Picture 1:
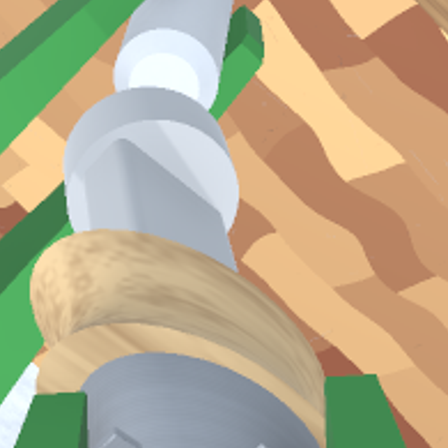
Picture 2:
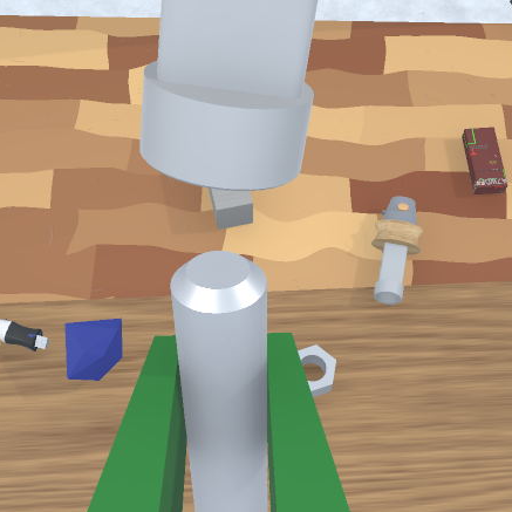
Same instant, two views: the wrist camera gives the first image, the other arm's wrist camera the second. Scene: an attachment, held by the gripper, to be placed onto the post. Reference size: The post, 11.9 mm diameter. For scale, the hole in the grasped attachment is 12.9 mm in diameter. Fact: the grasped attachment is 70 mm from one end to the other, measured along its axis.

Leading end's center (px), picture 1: (145, 163)
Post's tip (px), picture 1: (164, 86)
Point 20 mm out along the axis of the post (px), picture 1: (144, 165)
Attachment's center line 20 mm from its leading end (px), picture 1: (165, 258)
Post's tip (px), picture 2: (218, 269)
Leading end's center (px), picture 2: (220, 158)
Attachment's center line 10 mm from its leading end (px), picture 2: (231, 62)
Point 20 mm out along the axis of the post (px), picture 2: (209, 114)
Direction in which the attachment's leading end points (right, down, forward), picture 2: [-0.14, 0.82, 0.55]
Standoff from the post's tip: 15.7 mm
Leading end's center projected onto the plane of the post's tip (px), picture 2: (226, 277)
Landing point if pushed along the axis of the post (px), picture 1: (161, 102)
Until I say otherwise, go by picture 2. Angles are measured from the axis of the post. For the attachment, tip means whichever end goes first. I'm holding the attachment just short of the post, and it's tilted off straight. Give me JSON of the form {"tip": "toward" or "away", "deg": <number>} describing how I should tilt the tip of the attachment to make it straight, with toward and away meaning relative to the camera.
{"tip": "away", "deg": 7.4}
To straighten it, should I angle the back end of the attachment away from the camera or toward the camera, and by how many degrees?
Toward the camera, 7.4 degrees
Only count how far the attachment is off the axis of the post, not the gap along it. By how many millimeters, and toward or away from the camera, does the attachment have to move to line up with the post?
1.6 mm away from the camera.
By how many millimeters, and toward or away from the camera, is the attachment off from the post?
1.6 mm toward the camera.
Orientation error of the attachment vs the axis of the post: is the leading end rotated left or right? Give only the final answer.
Left
